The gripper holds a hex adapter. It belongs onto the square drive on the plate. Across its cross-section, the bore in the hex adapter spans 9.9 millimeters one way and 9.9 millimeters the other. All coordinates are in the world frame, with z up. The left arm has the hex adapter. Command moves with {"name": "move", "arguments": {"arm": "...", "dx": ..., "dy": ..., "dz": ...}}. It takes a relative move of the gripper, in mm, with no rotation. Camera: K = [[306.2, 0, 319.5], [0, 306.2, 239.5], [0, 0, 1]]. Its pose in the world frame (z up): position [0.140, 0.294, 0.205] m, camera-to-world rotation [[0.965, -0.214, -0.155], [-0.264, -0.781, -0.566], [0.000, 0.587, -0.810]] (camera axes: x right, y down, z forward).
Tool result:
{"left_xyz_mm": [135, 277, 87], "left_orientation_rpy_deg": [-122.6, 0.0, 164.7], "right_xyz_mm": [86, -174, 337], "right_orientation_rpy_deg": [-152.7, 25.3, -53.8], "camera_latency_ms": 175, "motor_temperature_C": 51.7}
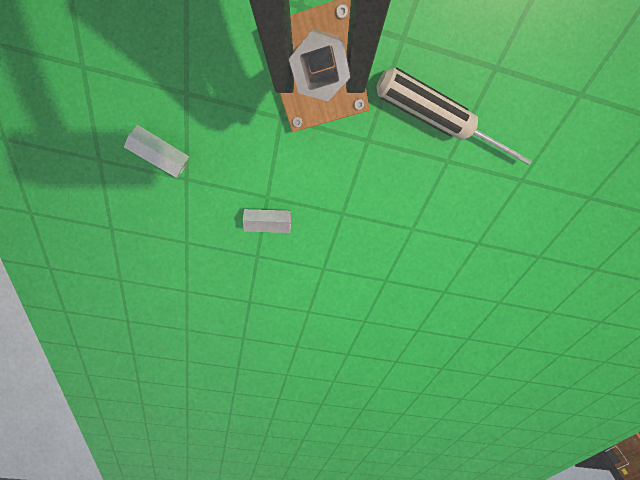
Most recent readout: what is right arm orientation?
[-152.7, 25.3, -53.8]
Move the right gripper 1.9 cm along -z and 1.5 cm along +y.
{"name": "move", "arguments": {"arm": "right", "dx": 0, "dy": 15, "dz": -19}}
